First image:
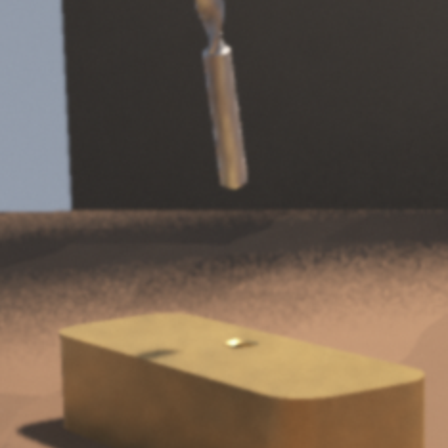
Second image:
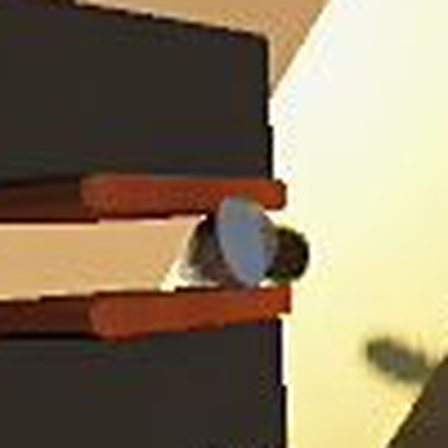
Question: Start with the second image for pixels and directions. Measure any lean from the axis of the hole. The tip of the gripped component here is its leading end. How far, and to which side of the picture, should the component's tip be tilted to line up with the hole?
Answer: 18.0° to the right

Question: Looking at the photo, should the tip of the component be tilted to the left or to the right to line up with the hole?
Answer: To the right.

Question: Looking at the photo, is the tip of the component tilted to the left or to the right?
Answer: To the left.

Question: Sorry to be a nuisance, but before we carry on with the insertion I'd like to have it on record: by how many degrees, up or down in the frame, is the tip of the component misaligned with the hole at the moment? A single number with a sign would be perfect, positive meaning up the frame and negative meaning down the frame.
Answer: -1.6°
